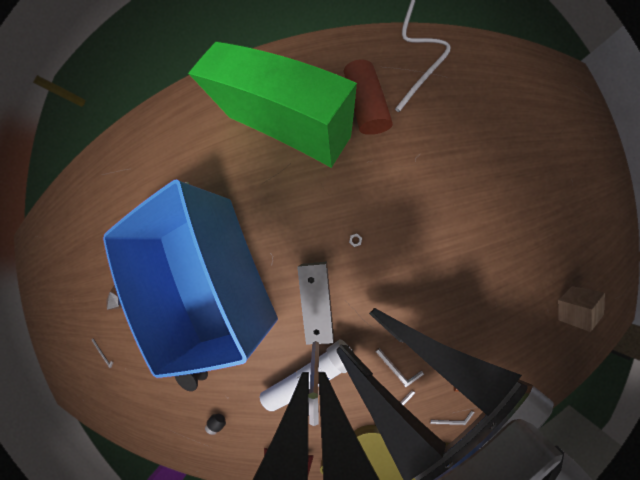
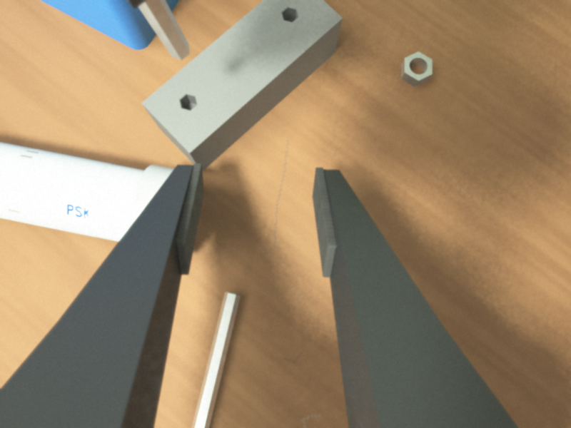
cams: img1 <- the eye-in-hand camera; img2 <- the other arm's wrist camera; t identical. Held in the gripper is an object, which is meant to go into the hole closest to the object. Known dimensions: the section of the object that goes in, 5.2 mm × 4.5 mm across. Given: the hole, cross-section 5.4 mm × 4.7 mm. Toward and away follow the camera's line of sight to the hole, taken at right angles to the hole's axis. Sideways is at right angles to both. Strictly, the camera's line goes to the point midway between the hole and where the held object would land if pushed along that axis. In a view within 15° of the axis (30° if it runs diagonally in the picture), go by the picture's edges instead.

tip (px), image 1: [315, 343]
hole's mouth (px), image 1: [316, 332]
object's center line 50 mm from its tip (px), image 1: [313, 393]
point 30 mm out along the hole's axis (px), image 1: [312, 348]
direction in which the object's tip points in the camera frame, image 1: [0.03, -0.08, 1.00]
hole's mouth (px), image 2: [188, 101]
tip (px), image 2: [180, 50]
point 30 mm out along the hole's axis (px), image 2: [163, 47]
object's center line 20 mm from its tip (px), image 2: [154, 7]
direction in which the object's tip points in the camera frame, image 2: [0.02, 0.06, 1.00]
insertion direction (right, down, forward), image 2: [-0.02, 0.18, 0.98]
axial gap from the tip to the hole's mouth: 28.2 mm
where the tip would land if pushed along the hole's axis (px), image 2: [200, 101]
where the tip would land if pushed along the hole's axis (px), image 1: [319, 328]
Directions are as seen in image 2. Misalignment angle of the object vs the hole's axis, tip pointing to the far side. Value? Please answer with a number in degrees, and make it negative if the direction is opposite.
5.6
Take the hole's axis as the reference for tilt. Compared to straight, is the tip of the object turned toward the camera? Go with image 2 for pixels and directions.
No
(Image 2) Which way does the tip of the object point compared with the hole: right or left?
Right
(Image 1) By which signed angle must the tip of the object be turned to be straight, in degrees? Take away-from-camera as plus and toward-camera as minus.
+5.1°
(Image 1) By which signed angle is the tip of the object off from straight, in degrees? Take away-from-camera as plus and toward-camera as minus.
-5.1°
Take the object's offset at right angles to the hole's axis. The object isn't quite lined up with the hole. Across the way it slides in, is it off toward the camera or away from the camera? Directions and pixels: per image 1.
toward
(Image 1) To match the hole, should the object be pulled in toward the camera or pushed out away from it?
Pushed out
